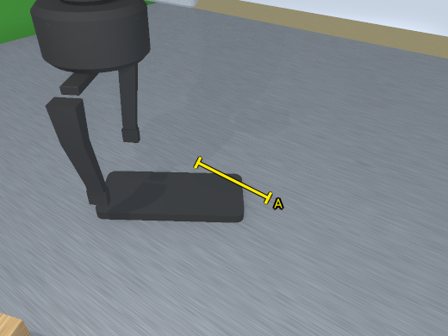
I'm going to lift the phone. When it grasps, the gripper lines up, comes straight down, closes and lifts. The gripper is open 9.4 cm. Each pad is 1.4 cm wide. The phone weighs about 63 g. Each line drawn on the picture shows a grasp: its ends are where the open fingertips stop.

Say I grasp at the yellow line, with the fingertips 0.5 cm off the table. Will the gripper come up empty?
Yes.
